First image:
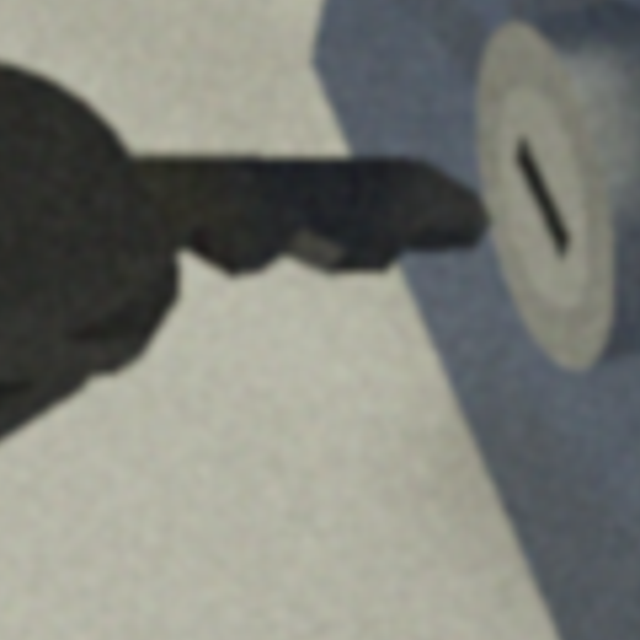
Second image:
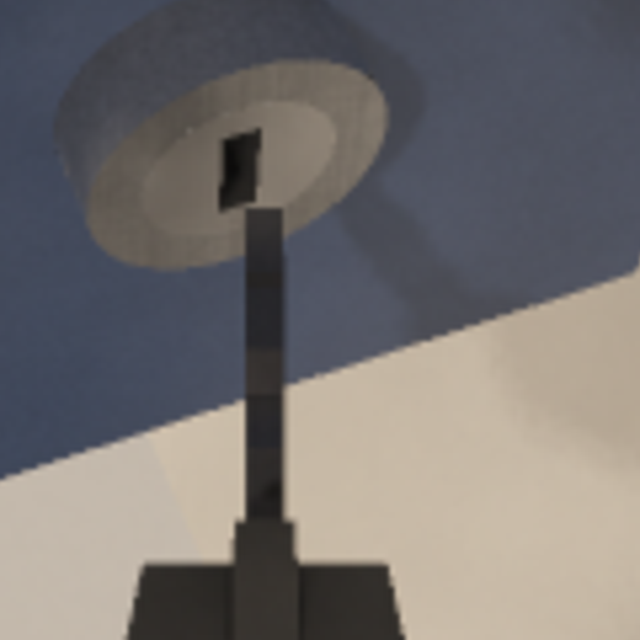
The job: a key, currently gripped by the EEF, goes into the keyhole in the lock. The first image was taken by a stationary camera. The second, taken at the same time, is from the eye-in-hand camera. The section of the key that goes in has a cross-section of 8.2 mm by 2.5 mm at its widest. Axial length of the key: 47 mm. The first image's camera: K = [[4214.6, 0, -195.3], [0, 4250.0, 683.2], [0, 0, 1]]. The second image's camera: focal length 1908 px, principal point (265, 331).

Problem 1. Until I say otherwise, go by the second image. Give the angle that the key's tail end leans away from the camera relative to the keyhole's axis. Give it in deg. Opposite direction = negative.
-8
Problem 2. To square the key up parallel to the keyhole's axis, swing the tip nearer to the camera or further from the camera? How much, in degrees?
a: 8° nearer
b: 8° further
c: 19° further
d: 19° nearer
a
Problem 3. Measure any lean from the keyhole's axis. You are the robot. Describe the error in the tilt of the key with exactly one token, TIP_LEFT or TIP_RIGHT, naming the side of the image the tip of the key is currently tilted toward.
TIP_RIGHT
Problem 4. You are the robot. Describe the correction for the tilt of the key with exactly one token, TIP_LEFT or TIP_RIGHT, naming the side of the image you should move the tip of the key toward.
TIP_LEFT
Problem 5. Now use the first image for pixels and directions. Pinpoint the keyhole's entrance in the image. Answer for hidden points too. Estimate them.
(543, 197)
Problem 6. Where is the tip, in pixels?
(476, 220)
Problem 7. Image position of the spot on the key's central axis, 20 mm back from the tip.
(210, 217)
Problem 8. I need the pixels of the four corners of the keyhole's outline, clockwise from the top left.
(522, 130), (571, 237), (563, 264), (515, 158)
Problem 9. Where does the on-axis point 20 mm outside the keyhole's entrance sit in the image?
(242, 264)
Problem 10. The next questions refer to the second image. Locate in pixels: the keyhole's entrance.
(239, 170)
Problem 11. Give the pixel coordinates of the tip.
(265, 218)
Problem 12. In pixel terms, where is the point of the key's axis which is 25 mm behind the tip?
(265, 557)
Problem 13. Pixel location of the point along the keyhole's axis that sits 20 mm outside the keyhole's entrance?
(353, 412)
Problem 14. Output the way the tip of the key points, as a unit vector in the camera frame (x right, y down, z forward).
[0.00, -0.84, 0.54]
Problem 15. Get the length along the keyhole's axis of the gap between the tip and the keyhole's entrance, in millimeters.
4.7 mm
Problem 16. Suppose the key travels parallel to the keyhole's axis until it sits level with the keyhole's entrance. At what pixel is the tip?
(239, 165)
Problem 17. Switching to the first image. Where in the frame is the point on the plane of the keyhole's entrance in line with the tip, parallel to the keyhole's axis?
(546, 204)
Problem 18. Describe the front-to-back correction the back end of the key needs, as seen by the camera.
Leaning away from the camera
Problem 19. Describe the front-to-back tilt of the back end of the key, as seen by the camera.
Leaning toward the camera
